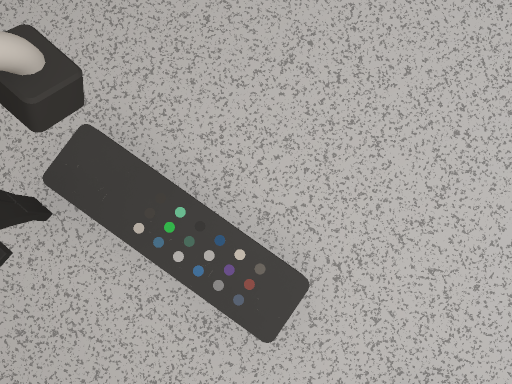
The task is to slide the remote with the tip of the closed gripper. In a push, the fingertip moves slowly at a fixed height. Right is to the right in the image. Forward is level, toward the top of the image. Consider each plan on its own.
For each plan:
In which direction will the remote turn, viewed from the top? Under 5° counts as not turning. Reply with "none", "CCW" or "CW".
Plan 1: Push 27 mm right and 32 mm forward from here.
CW
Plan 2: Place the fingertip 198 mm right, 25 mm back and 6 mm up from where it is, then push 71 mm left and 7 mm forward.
CW
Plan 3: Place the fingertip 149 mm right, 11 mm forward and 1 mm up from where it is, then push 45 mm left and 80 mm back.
CW
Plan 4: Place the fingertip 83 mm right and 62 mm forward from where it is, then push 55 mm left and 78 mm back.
CCW
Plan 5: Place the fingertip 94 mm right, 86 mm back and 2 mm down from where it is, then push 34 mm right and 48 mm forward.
CCW
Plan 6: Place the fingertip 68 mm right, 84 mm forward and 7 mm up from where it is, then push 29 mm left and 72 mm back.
CCW
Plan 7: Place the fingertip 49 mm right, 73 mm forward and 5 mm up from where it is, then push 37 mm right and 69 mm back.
CCW
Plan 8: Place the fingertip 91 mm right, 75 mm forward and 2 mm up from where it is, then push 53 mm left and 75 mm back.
CCW
